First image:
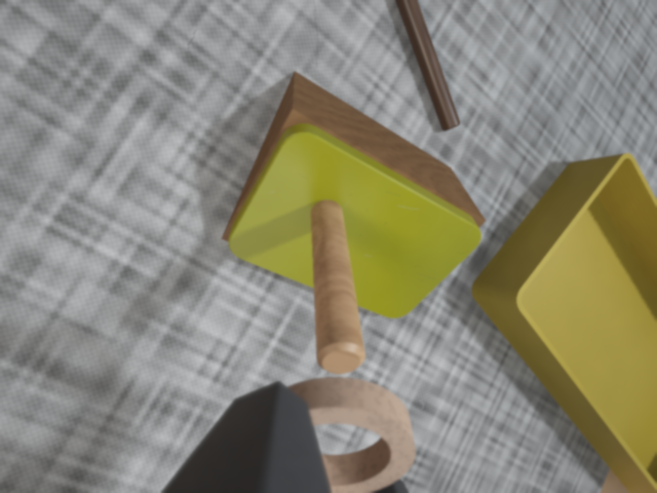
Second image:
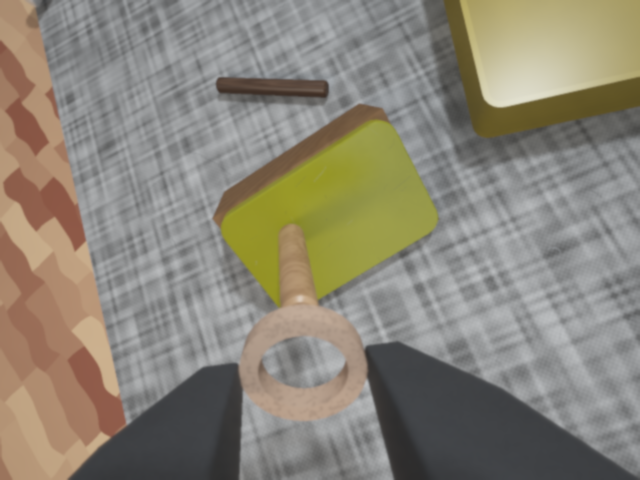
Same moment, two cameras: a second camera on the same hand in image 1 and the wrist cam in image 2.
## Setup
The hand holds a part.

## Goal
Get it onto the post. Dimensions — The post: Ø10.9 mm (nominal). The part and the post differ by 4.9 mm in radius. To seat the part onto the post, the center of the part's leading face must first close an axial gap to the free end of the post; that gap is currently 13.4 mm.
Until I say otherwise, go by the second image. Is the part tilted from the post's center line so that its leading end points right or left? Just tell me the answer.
Right
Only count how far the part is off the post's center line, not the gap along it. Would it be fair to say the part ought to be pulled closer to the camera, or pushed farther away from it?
pulled
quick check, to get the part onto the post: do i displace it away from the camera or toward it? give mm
toward the camera, 2.9 mm
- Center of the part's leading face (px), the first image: (333, 425)
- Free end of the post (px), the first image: (341, 362)
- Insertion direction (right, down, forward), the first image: [-0.06, -0.61, 0.79]
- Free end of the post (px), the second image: (300, 315)
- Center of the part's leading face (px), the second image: (303, 355)
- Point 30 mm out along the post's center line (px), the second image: (310, 396)
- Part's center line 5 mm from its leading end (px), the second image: (303, 369)
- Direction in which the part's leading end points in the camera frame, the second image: [-0.02, -0.38, 0.92]
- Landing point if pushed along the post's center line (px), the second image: (300, 324)
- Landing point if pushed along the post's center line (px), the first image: (329, 366)
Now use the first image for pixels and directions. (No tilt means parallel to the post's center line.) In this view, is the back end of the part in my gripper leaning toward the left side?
Yes
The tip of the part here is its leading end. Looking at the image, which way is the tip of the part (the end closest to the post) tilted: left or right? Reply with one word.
right
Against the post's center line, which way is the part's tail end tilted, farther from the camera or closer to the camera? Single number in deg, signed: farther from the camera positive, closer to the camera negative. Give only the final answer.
-5
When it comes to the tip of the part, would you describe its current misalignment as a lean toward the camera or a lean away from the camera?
Away
